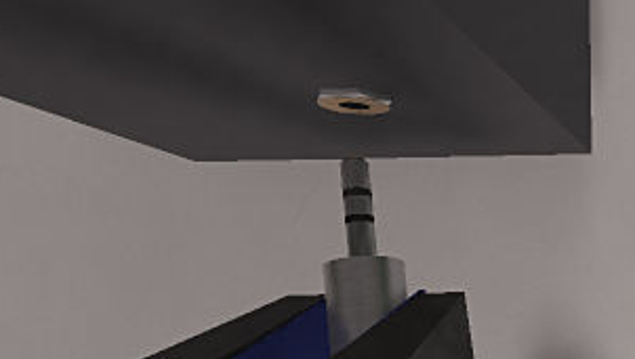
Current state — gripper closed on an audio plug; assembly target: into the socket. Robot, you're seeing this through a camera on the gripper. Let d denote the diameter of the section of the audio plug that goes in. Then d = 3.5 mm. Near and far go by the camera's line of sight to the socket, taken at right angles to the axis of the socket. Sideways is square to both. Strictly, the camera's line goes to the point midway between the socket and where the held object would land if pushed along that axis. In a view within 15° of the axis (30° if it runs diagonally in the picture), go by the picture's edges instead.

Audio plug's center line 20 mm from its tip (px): (368, 309)
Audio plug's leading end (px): (353, 159)
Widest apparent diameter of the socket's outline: 32 px
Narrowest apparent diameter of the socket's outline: 7 px
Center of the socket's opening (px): (354, 105)
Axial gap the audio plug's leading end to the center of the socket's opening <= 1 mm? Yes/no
No
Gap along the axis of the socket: 7.0 mm
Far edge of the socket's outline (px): (354, 109)
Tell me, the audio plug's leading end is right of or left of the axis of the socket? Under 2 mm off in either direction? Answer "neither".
neither
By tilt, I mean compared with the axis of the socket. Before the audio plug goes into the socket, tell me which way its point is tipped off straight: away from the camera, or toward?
Away
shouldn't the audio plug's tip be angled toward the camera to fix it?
yes
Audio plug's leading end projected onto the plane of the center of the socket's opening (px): (353, 106)
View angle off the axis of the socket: 76.4°
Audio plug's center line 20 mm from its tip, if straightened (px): (356, 312)
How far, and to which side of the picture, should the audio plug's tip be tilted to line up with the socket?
4.1° to the right
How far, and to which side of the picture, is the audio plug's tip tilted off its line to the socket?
4.1° to the left
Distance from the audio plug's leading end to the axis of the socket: 0.6 mm
